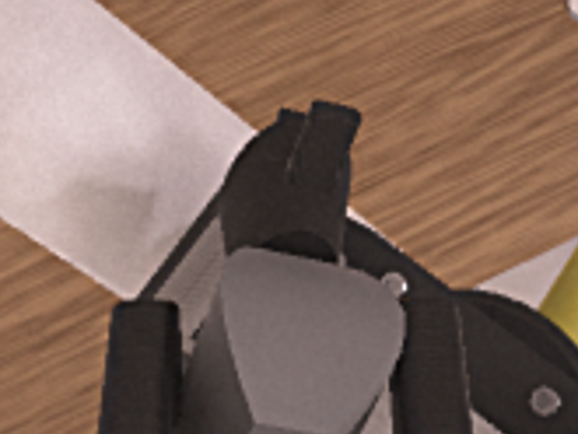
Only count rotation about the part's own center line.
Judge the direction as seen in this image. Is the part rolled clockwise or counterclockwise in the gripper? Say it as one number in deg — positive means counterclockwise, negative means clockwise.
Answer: -16

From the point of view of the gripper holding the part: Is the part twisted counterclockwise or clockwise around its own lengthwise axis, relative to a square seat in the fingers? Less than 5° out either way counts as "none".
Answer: clockwise

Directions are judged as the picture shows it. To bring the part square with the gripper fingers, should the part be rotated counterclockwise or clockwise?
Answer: counterclockwise
